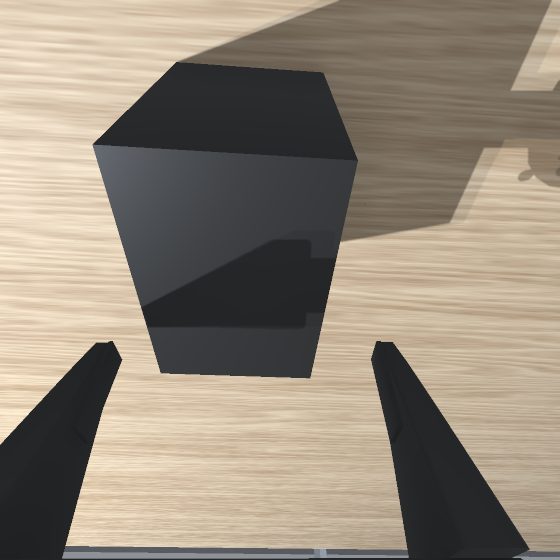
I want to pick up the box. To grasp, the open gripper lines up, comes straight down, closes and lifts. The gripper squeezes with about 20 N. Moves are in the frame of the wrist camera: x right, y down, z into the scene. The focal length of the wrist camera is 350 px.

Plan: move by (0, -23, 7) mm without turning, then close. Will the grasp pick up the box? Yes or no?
Yes

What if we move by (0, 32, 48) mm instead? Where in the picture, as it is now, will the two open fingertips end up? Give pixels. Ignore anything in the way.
(169, 401) and (343, 401)

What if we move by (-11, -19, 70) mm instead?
(160, 282) and (312, 282)
